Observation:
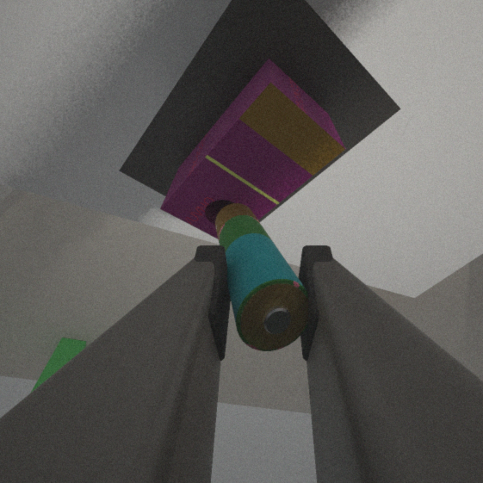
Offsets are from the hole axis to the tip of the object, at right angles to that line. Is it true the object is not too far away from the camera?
Yes

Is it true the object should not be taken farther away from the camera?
No

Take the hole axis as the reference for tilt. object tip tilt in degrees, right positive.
-10

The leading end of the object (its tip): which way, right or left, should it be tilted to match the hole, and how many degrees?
Right, 10°

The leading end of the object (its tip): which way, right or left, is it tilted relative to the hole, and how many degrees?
Left, 10°

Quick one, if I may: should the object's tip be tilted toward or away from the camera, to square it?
Toward

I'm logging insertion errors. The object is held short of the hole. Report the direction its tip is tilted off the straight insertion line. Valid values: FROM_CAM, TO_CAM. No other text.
FROM_CAM

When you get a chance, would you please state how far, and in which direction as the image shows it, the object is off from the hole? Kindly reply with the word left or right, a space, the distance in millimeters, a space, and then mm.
right 5 mm
